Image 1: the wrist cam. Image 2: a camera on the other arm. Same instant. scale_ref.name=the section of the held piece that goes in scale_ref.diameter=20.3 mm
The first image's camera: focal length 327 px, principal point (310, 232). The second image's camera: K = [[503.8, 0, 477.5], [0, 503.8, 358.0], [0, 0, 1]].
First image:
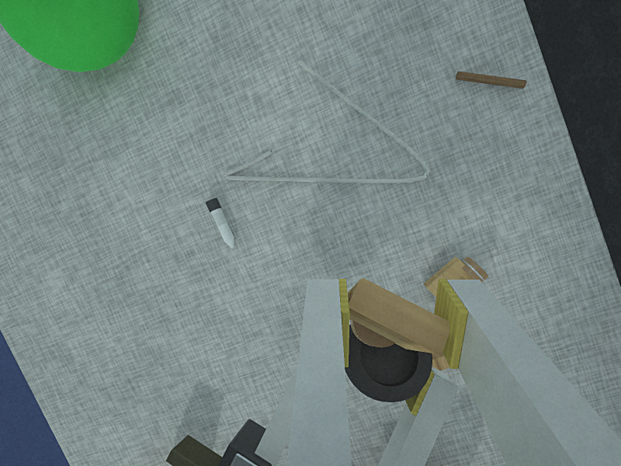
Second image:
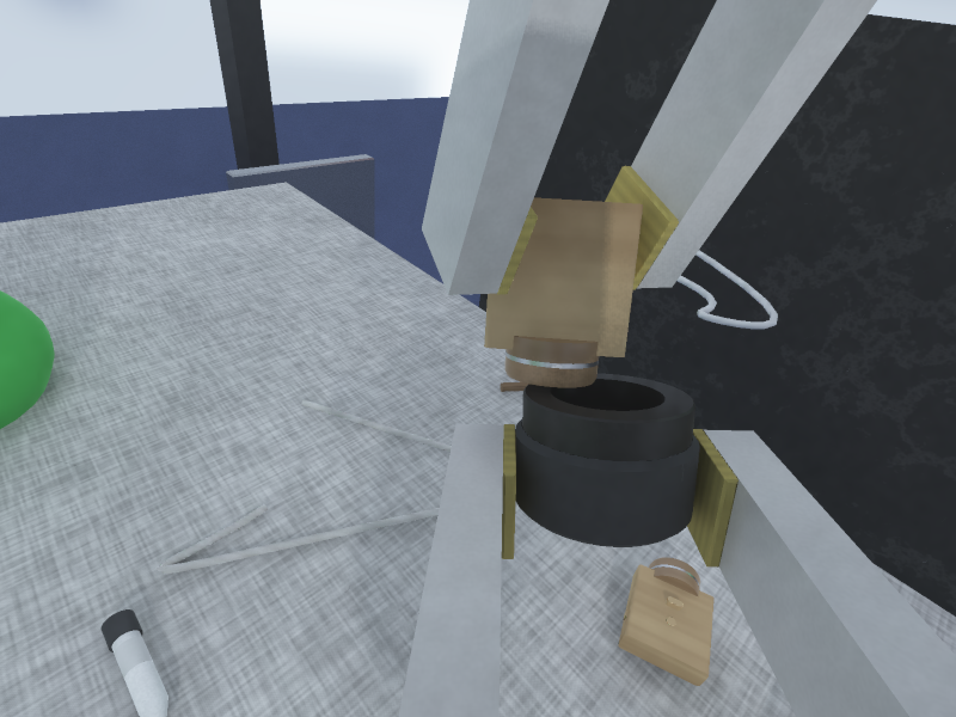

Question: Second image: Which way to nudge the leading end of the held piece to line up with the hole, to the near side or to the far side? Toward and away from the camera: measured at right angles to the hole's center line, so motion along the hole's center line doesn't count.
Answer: near side
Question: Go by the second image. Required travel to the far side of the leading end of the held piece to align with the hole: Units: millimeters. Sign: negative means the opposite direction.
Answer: -8
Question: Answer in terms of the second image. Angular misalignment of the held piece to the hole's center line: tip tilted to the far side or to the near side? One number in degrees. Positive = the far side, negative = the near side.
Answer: -2
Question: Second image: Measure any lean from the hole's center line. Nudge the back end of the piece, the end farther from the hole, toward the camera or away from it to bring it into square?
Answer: Toward the camera
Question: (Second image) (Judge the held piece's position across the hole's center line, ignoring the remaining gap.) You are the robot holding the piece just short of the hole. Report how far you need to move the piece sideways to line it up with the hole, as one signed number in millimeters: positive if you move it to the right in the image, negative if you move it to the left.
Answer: +12 mm
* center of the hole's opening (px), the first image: (389, 355)
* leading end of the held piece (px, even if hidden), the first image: (374, 319)
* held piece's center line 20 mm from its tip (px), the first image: (386, 317)
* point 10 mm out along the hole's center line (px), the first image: (394, 356)
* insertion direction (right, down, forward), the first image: [0.05, 0.29, 0.95]
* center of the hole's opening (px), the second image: (606, 393)
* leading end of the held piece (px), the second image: (549, 376)
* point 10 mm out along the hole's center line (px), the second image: (609, 344)
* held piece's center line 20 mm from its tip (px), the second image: (558, 286)
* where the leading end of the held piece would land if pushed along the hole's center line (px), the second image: (549, 379)
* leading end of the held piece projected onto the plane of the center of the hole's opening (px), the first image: (374, 320)
